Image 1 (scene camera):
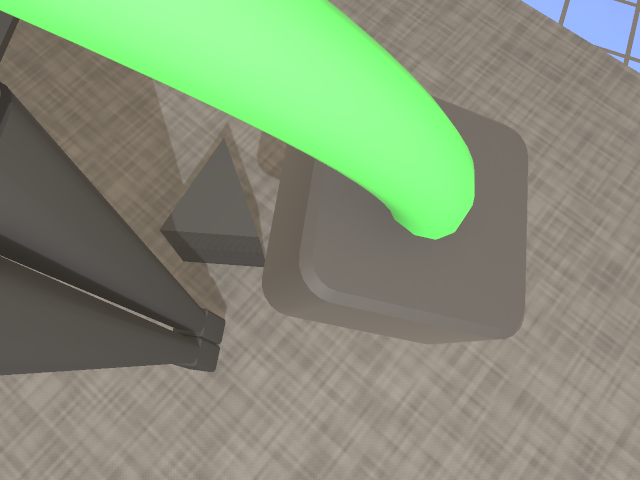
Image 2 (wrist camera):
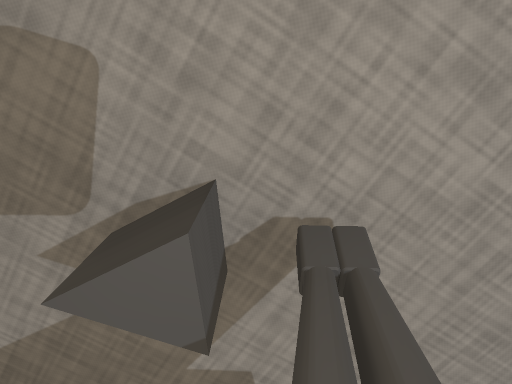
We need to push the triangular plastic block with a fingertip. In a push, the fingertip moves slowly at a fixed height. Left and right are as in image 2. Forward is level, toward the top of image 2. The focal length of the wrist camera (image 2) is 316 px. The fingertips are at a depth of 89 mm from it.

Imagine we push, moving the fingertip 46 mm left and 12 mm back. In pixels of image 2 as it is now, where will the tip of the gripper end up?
[172, 270]

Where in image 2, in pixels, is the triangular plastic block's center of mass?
[168, 258]

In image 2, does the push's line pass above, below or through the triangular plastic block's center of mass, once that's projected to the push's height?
Below it

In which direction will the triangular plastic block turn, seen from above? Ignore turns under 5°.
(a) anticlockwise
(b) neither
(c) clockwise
c
